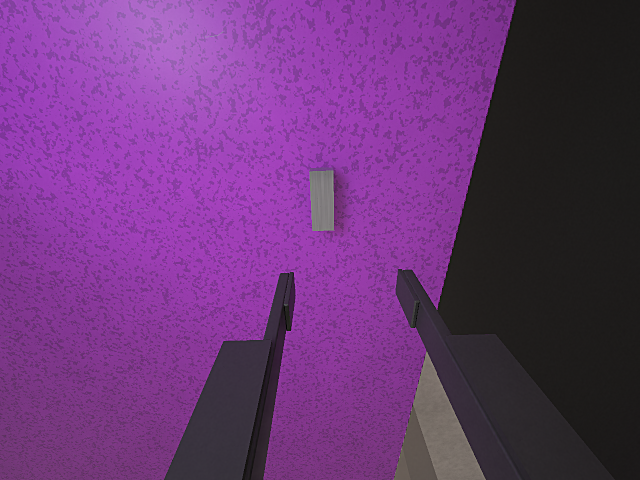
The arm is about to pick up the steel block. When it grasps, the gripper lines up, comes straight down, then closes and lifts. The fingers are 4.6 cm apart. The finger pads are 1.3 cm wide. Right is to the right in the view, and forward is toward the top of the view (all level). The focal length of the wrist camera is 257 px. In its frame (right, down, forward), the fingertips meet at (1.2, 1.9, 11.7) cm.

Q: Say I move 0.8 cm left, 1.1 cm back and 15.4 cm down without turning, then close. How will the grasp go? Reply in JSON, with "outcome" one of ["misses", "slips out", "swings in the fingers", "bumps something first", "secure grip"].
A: {"outcome": "misses"}

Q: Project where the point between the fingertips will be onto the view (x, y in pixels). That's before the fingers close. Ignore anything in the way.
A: (323, 203)

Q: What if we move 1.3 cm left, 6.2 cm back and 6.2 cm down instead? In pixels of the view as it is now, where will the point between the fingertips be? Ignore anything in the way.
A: (317, 302)

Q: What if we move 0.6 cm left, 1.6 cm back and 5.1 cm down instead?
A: (327, 258)

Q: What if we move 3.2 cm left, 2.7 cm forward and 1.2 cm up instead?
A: (264, 239)

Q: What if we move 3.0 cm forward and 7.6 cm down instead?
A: (336, 180)
